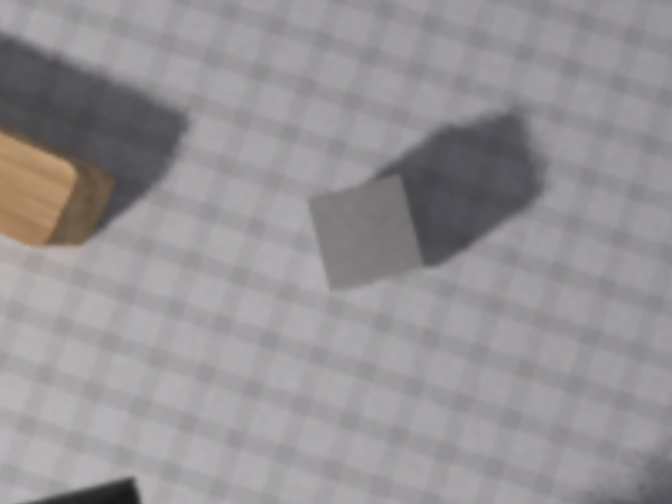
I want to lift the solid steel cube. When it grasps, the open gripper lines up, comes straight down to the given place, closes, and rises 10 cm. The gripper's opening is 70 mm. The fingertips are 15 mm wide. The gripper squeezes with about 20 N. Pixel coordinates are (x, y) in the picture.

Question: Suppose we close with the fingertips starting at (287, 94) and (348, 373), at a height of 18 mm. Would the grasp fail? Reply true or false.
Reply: false
